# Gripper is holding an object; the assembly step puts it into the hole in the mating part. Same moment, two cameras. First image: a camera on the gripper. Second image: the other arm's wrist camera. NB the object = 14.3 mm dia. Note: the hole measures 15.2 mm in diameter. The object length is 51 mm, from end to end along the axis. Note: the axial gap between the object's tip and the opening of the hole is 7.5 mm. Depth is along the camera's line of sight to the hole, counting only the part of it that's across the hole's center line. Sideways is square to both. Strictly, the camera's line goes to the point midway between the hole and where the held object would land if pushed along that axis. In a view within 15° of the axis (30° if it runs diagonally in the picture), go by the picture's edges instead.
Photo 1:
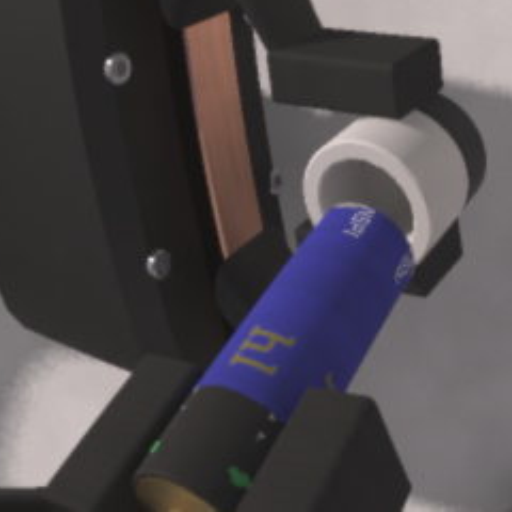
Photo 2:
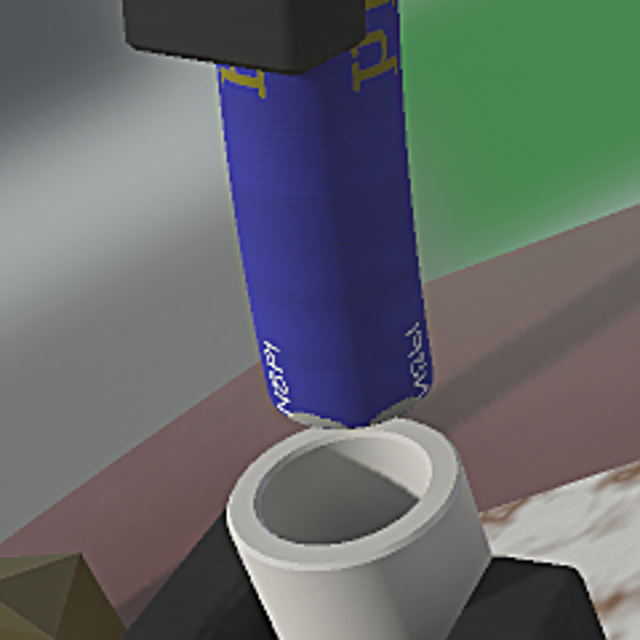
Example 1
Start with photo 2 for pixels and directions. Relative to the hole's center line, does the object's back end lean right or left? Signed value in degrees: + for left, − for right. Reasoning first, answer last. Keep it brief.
Tip at [351, 383]
20 mm back along its center line: [316, 150]
If it were straight, that would be at [290, 149]
The difference has a component of 25.6 px right
At about 12.55 px/mm, that's 25.6 / 12.55 = 2.0 mm
Its back end leans asin(2.0 / 20) = 6° that way, so its tip points left
Answer: -6
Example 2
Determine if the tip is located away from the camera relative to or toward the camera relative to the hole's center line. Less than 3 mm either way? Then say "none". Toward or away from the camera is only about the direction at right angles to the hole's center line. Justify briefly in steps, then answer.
Photo 2: tip at [351, 383], hole at [341, 484]
Photo 1: tip at [367, 246], hole at [365, 210]
Let g be the gap along the axis, d the offset away from photo 2's camera, and s the offset to the right in photo 2
s ≈ 3.6 mm
In photo 2 it looks 7.4 mm out along the axis: 0.84 g + 0.53 d - 0.01 s = 7.4
In photo 1 it looks 3.3 mm out along the axis: 0.64 g - 0.77 d = 3.3
Solving: g = 7.6 mm, d = 2.0 mm
Answer: none
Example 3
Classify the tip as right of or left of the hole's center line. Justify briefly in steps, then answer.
Tip at [351, 383], hole at [341, 484]
Gap along the axis ≈ 7.5 mm
Pushed straight in, it lands at [376, 460]
Its miss has a component of 40.7 px right
Scale that way ≈ 11.29 px/mm
Offset = 40.7 / 11.29 = 3.6 mm
Answer: right
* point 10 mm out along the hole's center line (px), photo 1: [333, 242]
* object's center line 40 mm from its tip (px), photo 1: [231, 456]
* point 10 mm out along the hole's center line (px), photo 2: [305, 379]
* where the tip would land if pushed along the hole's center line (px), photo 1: [390, 221]
